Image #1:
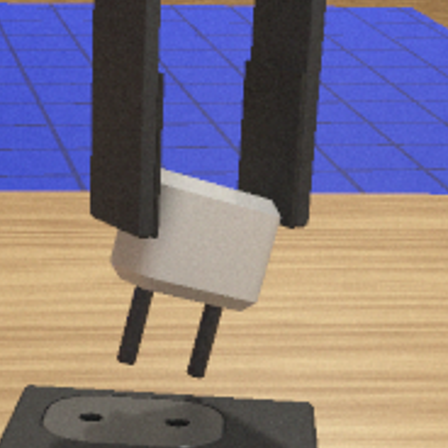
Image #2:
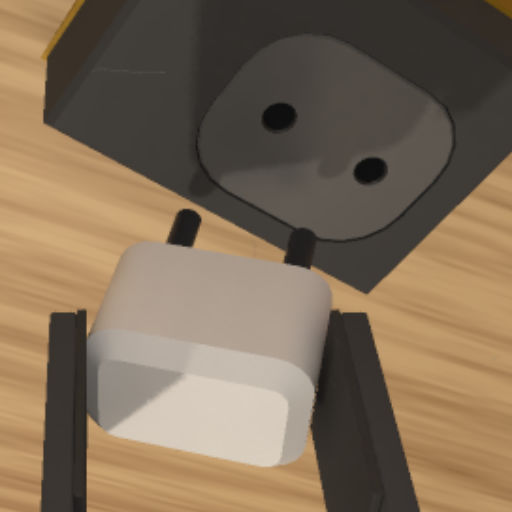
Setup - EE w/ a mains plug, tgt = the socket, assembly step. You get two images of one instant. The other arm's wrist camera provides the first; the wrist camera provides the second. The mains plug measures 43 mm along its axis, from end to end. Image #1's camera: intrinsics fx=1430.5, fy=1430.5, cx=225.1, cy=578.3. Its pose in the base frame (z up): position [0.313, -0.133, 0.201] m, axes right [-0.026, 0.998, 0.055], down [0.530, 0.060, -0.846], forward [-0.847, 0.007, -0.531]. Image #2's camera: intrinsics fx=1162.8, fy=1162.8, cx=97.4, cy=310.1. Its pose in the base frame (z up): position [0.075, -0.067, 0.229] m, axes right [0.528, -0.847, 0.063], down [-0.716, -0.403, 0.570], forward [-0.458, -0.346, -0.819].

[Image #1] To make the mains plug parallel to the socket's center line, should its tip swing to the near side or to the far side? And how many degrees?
9° to the far side
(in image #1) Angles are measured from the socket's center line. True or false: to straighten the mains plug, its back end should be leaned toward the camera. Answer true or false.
true
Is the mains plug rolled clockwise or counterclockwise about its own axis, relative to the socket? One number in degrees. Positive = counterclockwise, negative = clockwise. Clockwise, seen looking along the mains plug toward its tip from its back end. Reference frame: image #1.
32
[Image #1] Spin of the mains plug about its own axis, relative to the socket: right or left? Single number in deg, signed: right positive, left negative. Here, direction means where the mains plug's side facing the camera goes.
32
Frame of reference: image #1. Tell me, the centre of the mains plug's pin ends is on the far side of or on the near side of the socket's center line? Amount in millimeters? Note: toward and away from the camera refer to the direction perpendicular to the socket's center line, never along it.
16.1 mm to the far side
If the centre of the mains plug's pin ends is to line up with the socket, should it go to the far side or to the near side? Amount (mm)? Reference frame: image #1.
16.1 mm to the near side
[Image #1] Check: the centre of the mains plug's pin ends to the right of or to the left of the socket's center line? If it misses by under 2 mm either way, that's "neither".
right
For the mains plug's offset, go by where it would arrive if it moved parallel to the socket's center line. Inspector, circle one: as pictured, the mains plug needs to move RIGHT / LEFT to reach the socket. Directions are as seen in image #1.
Left
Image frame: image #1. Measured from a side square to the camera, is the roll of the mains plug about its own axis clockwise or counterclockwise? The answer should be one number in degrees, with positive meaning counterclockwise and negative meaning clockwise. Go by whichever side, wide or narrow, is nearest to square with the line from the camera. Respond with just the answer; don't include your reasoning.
32
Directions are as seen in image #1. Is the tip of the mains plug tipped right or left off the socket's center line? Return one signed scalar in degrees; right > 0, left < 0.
-13
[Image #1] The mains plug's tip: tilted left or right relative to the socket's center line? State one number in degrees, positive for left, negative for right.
13
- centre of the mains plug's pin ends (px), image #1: (160, 369)
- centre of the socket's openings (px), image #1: (134, 419)
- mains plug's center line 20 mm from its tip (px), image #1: (183, 284)
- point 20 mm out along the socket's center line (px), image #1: (136, 331)
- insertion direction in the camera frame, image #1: [-0.06, 0.90, 0.43]
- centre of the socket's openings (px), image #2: (325, 145)
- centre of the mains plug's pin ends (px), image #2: (245, 226)
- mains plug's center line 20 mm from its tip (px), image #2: (222, 306)
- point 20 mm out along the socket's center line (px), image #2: (345, 218)
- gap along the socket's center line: 6.7 mm
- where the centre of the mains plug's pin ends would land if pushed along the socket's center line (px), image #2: (241, 203)
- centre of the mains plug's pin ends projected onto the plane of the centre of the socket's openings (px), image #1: (159, 397)
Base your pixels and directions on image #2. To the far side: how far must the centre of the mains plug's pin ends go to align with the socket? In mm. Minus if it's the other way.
-7.5
